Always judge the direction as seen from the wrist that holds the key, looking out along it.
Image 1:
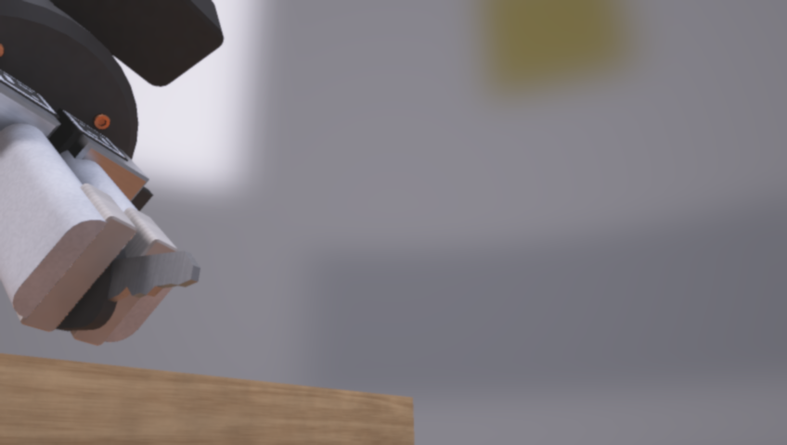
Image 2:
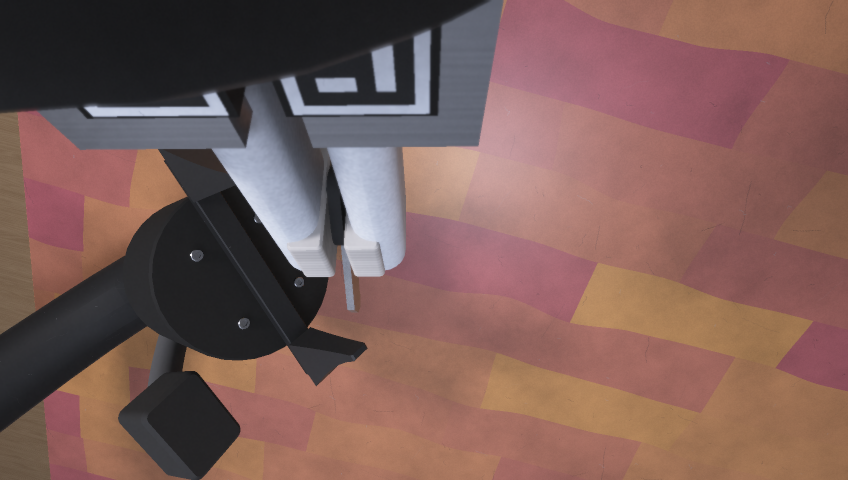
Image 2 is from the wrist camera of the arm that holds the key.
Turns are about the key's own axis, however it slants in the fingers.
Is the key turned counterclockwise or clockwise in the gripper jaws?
clockwise
